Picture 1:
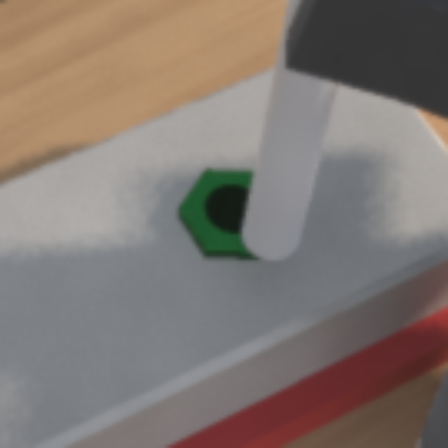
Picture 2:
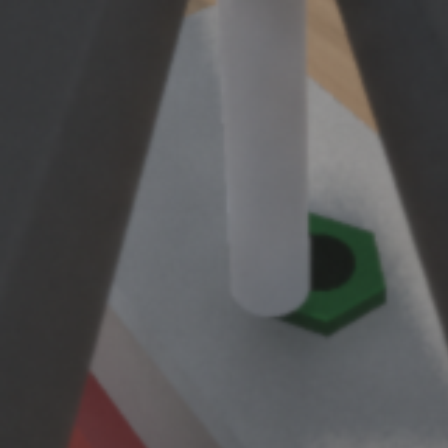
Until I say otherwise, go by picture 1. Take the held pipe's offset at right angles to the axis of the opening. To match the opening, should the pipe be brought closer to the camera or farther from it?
Farther
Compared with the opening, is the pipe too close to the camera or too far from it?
Too close
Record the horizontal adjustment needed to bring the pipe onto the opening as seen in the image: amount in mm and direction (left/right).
7.4 mm left
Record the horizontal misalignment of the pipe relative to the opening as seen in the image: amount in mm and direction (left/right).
7.4 mm right
